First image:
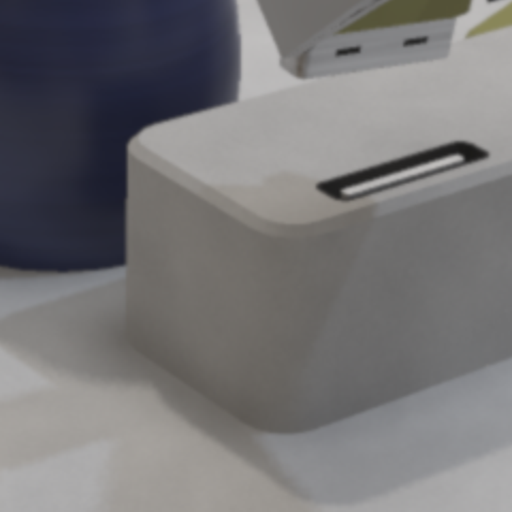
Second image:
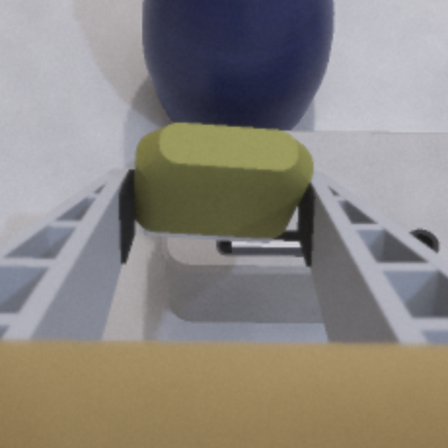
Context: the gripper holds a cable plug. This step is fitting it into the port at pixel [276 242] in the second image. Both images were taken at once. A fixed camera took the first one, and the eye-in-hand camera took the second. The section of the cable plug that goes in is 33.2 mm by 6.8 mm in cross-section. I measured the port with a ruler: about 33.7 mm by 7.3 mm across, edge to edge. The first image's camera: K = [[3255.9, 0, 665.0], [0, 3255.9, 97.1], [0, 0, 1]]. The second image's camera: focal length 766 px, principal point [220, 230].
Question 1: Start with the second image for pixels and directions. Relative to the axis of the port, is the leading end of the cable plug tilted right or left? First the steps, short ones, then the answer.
Leading end at [207, 227]
30 mm back along its center line: [222, 173]
If it were straight, that would be at [207, 161]
The difference has a component of 16.3 px right
At about 4.61 px/mm, that's 16.3 / 4.61 = 3.5 mm
Its top leans asin(3.5 / 30) = 7° that way, so its leading end points left
So: Left
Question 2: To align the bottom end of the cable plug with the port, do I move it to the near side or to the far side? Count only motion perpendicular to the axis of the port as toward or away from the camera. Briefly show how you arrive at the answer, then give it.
The second image: leading end at [207, 227], port at [276, 242]
The first image: leading end at [364, 60], port at [403, 170]
Let g be the gap along the axis, d the offset away from the second image's camera, and s the offset to the right in the second image
s ≈ -19.0 mm
In the second image it looks 1.0 mm out along the axis: 0.47 g + 0.88 d + 0.08 s = 1.0
In the first image it looks 18.0 mm out along the axis: 0.9 g + 0.34 d + 0.25 s = 18.0
Solving: g = 30.3 mm, d = -13.3 mm
So: Far side
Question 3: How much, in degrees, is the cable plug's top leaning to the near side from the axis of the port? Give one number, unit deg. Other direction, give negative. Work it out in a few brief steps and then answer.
Leading end at [207, 227]
30 mm back along its center line: [222, 173]
If it were straight, that would be at [207, 161]
The difference has a component of 10.0 px to the near side
At about 3.87 px/mm, that's 10.0 / 3.87 = 2.6 mm
Its top leans asin(2.6 / 30) = 5° that way, so its leading end points to the far side
So: 5
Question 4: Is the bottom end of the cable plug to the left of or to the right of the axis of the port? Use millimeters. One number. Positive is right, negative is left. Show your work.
Leading end at [207, 227], port at [276, 242]
Gap along the axis ≈ 30.3 mm
Pushed straight in, it lands at [208, 278]
Its miss has a component of 65.5 px left
Scale that way ≈ 3.44 px/mm
Offset = 65.5 / 3.44 = 19.0 mm
So: -19.0
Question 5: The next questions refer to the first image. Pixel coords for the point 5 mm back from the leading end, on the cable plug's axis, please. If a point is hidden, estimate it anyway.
[370, 34]
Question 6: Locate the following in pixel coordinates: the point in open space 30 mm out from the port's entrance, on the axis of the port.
[412, 14]
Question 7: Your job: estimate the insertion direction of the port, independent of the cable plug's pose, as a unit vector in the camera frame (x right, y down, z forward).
[-0.08, 0.91, 0.40]
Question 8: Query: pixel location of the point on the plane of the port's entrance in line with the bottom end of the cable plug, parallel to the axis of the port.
[357, 222]
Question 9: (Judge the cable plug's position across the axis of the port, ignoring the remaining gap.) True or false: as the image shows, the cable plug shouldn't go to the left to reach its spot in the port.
True
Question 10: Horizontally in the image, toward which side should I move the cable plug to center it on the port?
The right.
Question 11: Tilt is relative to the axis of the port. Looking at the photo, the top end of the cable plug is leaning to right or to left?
right
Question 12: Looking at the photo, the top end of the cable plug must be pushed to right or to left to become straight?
left
